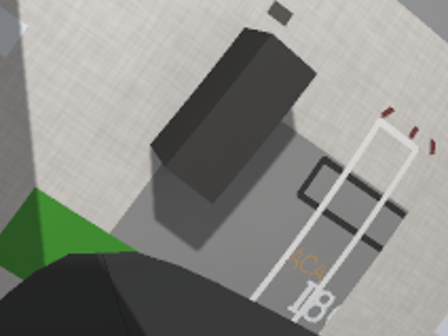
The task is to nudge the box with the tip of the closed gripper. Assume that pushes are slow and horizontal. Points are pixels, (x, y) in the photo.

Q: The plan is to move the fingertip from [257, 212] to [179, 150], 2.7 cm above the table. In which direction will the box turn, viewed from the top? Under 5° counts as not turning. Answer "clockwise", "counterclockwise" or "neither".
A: clockwise
